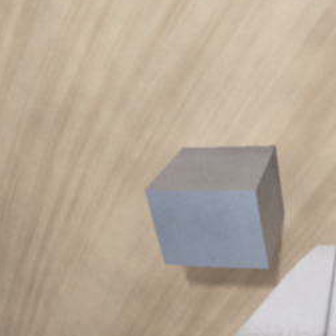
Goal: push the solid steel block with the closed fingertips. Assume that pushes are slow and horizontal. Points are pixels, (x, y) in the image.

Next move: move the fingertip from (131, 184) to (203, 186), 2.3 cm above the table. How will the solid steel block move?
It slides, and turns clockwise by about 20° (seen from above).
